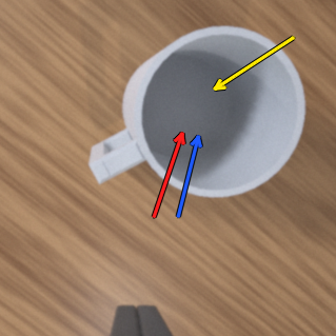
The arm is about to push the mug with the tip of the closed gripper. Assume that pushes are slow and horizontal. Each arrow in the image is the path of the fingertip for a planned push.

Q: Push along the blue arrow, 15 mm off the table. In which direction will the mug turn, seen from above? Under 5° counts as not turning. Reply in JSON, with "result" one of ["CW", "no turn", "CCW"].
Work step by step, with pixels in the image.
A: The push goes from (178, 216) to (198, 137).
In the image, it goes mostly up.
The center of mass is at (182, 114). Projected to the push's height, it's at (173, 111).
The push's line passes right of the center of mass.
Pushing up, right of the center of mass, turns it counterclockwise.
Answer: {"result": "CCW"}
